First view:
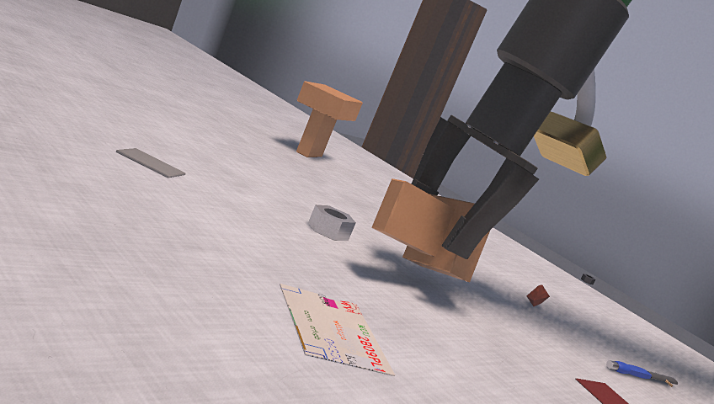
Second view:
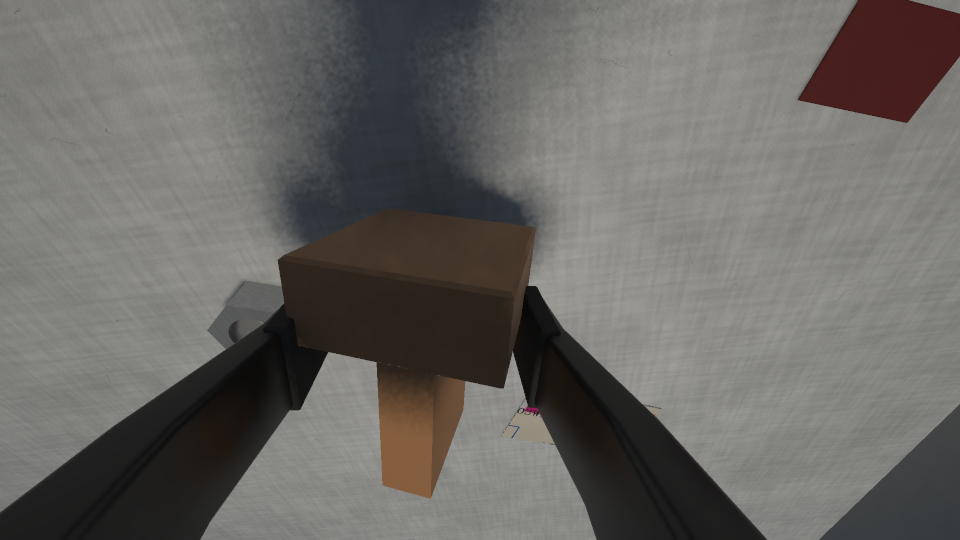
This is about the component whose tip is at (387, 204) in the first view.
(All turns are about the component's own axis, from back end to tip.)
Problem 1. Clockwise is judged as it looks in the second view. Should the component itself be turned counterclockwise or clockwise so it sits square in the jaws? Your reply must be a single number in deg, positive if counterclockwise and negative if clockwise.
17.8
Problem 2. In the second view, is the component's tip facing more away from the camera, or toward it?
Away
